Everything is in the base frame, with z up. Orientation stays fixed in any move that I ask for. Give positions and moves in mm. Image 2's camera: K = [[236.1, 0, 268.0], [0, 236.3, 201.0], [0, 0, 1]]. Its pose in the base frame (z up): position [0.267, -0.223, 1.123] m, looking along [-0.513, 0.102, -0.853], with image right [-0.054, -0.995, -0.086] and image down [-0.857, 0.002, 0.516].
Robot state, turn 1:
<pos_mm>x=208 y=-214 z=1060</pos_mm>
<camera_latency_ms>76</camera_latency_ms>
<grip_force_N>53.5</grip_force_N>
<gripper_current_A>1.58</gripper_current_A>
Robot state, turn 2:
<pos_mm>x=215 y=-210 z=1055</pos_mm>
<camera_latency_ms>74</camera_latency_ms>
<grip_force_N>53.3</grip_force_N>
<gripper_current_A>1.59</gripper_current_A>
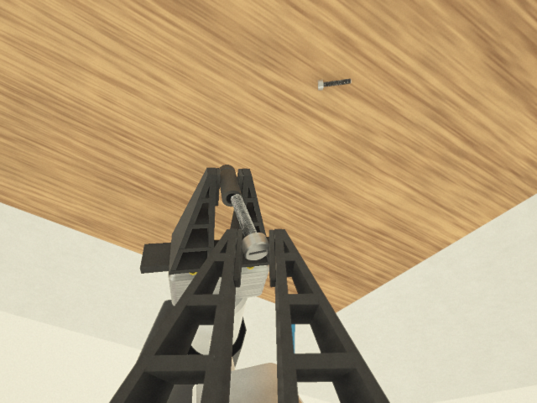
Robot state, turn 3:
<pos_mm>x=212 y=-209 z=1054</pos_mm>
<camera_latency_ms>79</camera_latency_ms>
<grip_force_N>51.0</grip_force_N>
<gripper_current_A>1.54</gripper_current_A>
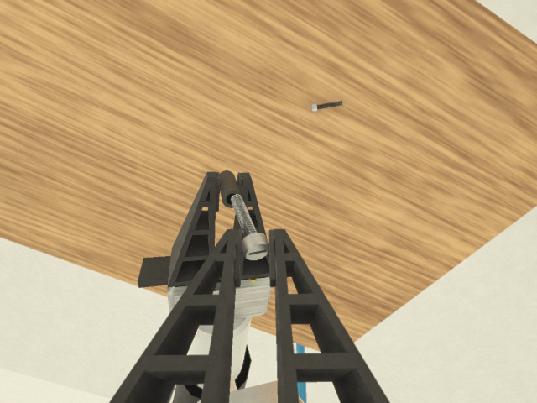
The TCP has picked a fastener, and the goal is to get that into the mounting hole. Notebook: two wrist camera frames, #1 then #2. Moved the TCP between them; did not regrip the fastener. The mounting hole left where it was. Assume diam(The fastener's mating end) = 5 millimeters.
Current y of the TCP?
-209 mm

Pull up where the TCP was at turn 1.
x=208 y=-214 z=1060

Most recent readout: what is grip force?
51.0 N

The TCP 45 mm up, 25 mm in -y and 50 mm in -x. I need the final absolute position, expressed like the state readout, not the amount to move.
x=162 y=-234 z=1099
